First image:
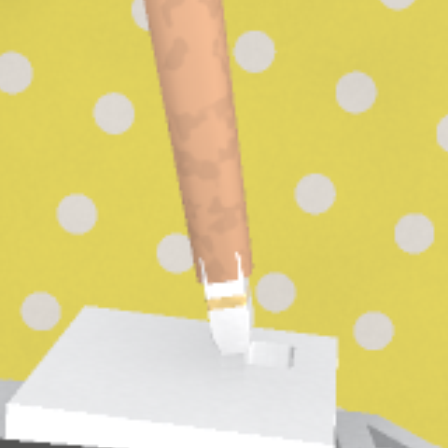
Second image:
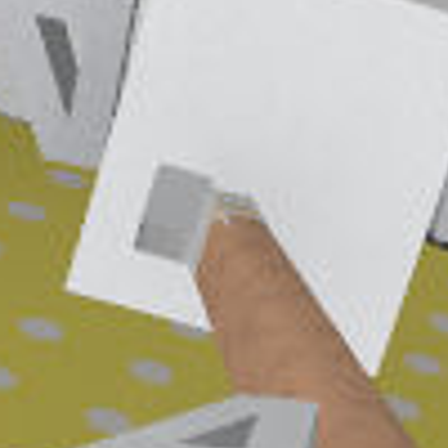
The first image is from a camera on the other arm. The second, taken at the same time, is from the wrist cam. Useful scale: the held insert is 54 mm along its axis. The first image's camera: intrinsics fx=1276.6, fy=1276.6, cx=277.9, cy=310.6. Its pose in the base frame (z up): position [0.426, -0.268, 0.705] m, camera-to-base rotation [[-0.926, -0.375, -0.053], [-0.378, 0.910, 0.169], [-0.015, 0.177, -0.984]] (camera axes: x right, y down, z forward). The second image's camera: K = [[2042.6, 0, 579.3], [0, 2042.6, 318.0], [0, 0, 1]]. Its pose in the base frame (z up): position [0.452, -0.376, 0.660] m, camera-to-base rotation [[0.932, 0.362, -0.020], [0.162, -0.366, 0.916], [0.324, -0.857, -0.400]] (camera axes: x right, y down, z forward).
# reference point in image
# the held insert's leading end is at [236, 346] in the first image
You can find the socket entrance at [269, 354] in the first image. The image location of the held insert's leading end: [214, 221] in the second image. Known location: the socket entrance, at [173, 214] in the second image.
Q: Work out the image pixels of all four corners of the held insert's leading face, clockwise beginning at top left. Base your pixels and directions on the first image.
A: [225, 341], [251, 338], [248, 351], [221, 355]
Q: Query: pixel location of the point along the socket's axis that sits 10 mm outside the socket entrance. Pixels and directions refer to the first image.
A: [283, 238]
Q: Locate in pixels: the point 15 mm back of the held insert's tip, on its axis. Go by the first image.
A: [209, 170]
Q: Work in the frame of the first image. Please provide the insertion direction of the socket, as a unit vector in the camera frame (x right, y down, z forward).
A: [-0.12, 0.96, 0.26]
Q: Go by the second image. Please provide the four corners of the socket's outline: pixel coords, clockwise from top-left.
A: [159, 161], [215, 178], [188, 265], [132, 249]
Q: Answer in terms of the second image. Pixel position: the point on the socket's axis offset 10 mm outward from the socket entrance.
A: [164, 264]
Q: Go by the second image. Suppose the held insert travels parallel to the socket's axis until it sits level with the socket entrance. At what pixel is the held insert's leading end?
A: [215, 219]
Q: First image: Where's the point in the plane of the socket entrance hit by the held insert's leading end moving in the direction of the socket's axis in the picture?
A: [236, 351]
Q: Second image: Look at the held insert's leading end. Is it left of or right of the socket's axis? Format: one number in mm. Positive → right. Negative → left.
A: 3
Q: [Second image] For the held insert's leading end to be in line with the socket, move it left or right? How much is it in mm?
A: 3 mm left
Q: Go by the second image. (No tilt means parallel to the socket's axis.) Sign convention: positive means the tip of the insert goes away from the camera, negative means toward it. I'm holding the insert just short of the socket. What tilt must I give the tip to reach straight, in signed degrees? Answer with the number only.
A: 2
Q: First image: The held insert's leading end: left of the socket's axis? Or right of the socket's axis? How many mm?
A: 3 mm left
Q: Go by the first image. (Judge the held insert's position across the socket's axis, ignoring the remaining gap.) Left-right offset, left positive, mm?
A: 3 mm
